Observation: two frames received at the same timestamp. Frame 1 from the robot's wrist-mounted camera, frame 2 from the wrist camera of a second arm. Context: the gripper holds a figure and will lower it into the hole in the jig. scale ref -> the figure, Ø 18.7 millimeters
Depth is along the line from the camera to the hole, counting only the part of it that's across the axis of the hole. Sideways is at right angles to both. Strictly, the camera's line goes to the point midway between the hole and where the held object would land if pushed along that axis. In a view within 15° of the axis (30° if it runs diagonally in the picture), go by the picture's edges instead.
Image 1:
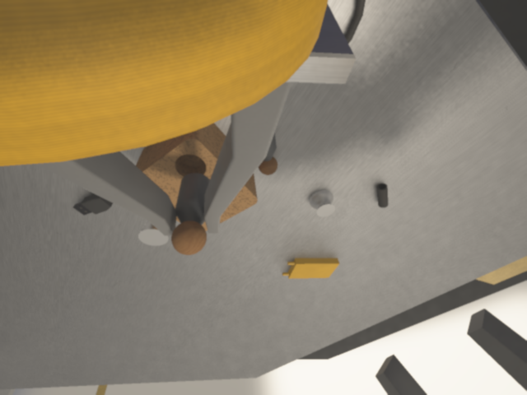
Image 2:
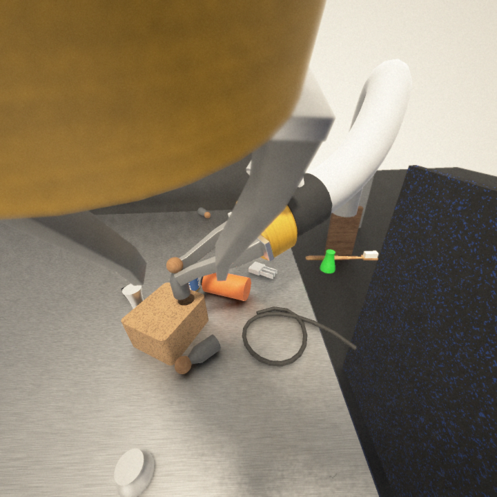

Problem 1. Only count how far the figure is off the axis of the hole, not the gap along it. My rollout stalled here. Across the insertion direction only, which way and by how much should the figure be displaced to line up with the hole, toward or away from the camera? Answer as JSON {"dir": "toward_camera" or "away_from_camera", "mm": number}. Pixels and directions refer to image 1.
{"dir": "toward_camera", "mm": 2.2}
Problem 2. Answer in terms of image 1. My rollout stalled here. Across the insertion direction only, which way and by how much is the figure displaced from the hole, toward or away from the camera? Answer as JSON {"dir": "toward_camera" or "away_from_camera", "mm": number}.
{"dir": "away_from_camera", "mm": 2.2}
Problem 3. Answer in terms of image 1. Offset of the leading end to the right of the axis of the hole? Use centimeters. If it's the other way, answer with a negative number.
0.52
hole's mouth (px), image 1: [190, 167]
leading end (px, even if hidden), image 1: [196, 184]
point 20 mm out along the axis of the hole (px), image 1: [187, 187]
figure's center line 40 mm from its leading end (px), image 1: [189, 237]
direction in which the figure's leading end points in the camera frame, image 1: [-0.11, -0.70, 0.71]
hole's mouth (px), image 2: [186, 299]
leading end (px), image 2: [182, 294]
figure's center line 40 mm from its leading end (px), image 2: [174, 265]
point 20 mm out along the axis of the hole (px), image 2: [183, 286]
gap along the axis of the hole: 1.35 cm
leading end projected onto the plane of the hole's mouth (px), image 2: [184, 302]
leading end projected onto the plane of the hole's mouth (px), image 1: [198, 171]
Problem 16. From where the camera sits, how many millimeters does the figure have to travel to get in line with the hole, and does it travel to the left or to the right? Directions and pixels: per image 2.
3.0 mm, to the right
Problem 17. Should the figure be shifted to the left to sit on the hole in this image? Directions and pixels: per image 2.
No
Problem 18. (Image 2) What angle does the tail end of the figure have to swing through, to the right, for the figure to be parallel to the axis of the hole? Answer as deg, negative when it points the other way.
0.0
